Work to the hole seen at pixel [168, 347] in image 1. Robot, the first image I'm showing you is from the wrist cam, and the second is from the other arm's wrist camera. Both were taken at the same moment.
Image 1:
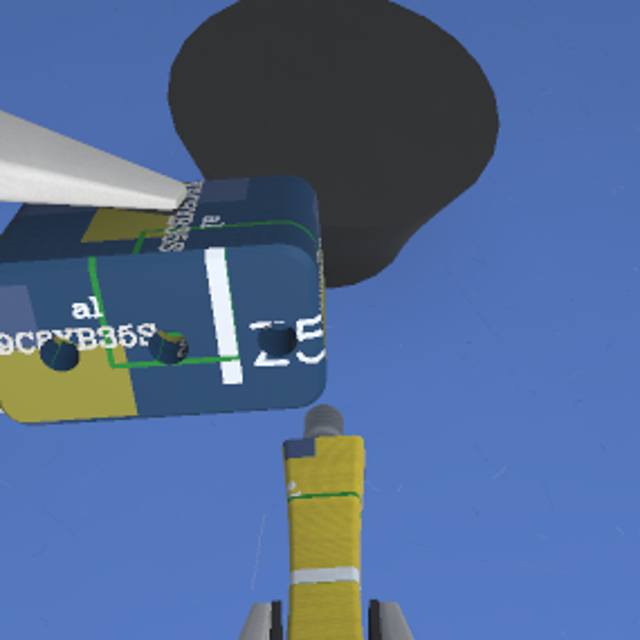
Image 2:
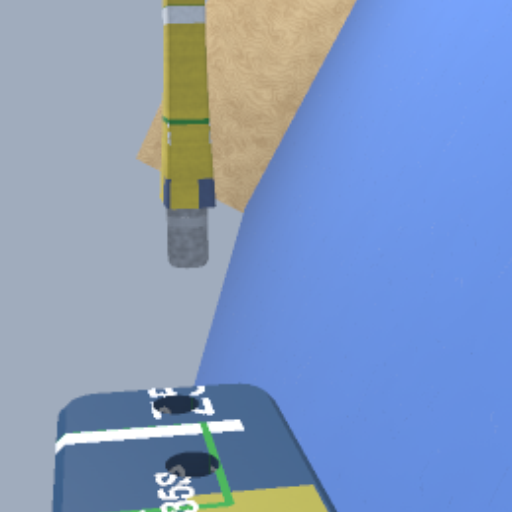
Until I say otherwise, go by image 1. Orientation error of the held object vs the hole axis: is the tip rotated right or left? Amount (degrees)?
0°

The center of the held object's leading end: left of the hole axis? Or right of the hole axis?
right
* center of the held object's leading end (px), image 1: (323, 418)
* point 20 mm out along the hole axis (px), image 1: (152, 405)
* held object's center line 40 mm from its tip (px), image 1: (325, 589)
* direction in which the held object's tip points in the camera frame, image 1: [-0.01, -0.47, 0.88]
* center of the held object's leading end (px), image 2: (188, 263)
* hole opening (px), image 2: (192, 464)
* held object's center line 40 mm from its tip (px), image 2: (183, 17)
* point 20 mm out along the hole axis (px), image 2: (188, 332)
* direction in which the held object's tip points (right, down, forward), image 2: [0.02, 0.96, 0.28]
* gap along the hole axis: 22 mm
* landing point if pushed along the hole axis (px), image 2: (191, 383)
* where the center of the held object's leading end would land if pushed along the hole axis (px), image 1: (323, 353)

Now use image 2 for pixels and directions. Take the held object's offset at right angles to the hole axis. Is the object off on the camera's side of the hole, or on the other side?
the other side
